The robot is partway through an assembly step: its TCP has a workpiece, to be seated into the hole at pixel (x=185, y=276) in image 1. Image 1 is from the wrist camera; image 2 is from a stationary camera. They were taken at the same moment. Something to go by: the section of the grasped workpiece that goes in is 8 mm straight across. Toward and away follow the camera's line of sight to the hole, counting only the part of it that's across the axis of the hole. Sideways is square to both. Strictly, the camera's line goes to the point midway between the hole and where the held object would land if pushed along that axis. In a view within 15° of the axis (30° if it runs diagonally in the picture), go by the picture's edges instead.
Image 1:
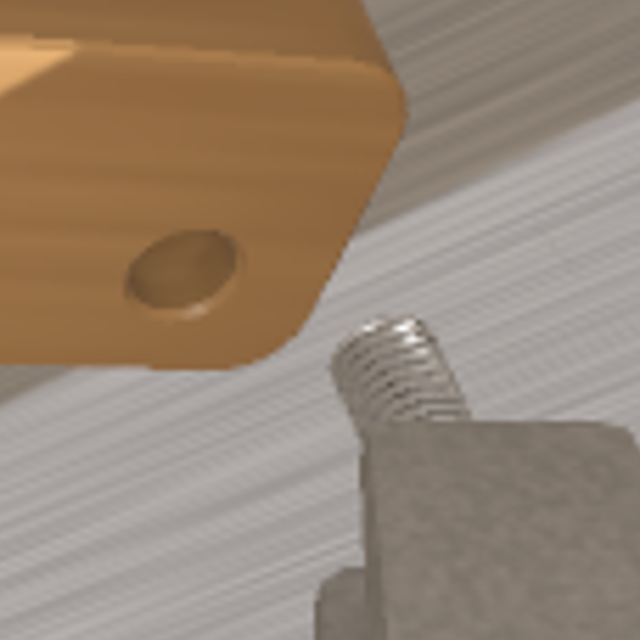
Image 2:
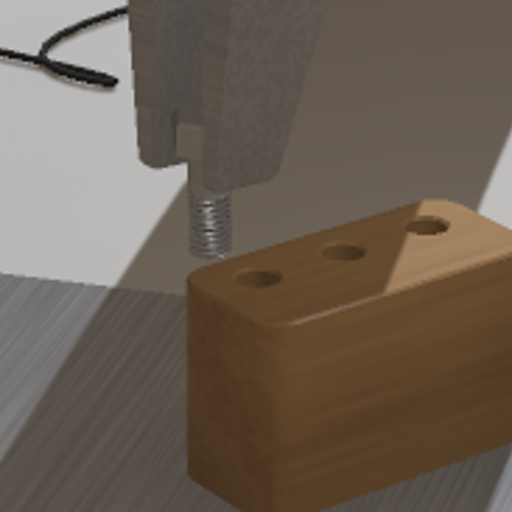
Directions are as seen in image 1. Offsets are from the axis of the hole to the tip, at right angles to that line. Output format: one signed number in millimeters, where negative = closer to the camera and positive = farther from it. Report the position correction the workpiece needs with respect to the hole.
-5.5

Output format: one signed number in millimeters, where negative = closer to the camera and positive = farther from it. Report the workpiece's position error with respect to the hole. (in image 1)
5.5

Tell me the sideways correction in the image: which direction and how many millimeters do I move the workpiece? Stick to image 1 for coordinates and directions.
Left, 11.2 mm
